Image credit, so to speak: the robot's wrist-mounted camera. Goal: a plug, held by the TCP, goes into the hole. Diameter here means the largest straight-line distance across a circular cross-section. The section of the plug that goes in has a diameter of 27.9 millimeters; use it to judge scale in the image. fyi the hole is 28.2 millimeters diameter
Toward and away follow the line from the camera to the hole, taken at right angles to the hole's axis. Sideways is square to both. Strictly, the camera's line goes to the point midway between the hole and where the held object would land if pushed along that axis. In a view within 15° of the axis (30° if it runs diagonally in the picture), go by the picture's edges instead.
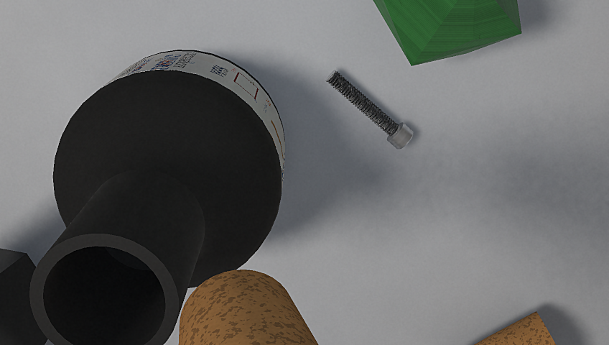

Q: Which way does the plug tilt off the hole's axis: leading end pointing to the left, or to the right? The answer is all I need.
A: Left

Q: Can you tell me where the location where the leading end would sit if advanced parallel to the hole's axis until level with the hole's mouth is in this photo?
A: (242, 294)

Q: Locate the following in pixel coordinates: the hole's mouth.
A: (104, 302)

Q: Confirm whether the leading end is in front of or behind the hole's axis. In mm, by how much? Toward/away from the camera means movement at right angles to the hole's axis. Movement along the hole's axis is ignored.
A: In front, 13.1 mm

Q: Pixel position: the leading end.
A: (238, 322)

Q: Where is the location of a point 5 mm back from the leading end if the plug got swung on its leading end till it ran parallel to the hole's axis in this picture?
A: (235, 334)

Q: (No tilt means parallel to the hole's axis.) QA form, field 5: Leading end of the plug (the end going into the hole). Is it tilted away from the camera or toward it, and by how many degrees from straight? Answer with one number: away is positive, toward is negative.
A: 5°

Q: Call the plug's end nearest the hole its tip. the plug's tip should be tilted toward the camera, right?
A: yes

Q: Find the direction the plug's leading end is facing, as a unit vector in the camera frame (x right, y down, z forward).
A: [-0.21, -0.31, 0.93]

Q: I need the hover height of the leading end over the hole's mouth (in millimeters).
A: 12.2 mm

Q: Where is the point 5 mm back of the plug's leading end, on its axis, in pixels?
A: (241, 334)
